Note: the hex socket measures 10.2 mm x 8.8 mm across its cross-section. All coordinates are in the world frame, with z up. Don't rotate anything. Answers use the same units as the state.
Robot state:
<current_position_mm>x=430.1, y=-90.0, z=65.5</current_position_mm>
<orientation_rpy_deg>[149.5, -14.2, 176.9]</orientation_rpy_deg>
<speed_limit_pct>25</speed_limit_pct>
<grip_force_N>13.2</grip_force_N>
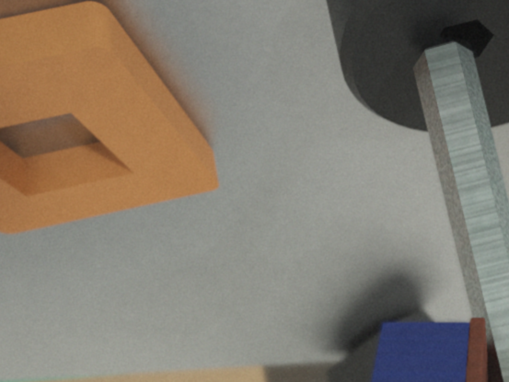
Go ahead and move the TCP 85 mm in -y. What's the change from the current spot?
x=0.0, y=-85.0, z=0.0
